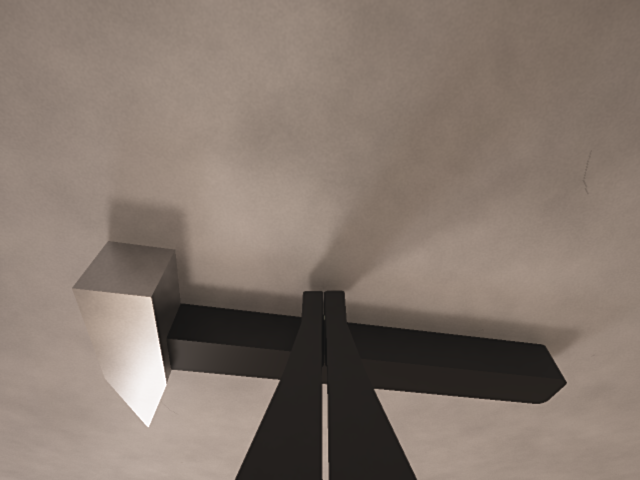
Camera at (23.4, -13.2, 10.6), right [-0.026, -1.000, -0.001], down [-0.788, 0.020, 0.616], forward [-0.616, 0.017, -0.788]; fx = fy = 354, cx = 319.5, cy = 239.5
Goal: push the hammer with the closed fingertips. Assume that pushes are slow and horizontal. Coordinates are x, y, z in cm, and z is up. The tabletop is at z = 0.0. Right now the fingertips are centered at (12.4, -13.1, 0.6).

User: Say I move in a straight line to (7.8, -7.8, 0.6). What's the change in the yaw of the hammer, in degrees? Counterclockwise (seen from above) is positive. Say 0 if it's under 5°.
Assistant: -50

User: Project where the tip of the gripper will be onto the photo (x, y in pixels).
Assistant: (219, 364)

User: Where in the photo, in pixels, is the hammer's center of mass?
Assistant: (169, 337)

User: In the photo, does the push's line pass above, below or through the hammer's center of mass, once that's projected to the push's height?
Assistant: Below it

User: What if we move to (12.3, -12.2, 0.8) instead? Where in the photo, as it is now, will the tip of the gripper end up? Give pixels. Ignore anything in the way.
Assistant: (302, 306)

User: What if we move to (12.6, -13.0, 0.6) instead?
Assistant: (319, 295)

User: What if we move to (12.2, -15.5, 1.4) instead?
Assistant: (384, 318)
